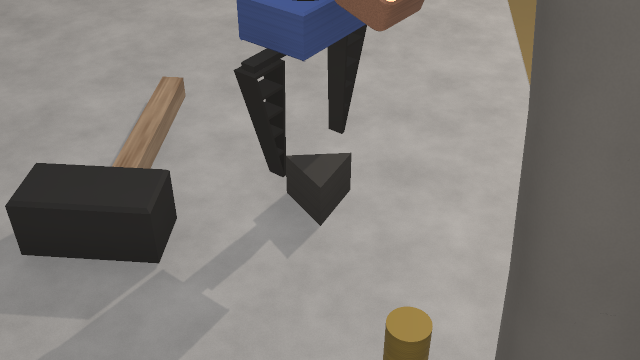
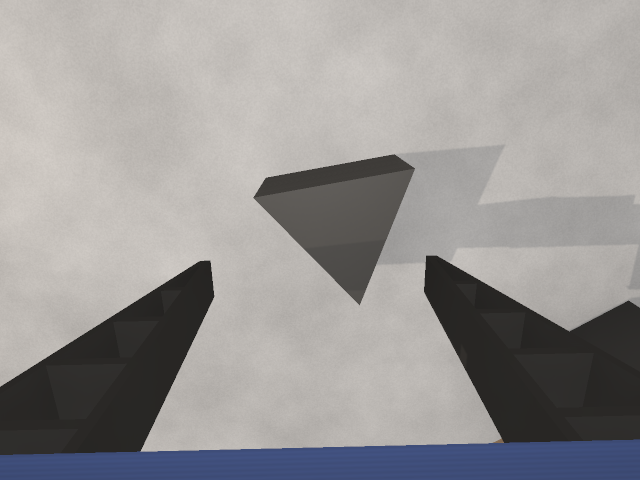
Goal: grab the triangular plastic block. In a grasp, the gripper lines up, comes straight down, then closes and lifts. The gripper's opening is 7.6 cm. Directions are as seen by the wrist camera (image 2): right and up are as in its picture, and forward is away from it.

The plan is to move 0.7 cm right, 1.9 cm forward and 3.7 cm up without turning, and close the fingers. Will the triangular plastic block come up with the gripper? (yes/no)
yes

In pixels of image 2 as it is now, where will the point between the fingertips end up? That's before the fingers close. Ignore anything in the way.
(336, 180)

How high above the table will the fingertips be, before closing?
1.1 cm

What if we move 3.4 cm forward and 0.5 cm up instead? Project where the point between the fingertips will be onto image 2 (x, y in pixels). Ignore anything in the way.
(319, 259)

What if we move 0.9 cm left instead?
(294, 276)

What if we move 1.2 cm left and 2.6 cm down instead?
(286, 349)

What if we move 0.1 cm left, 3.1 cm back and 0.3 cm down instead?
(314, 297)
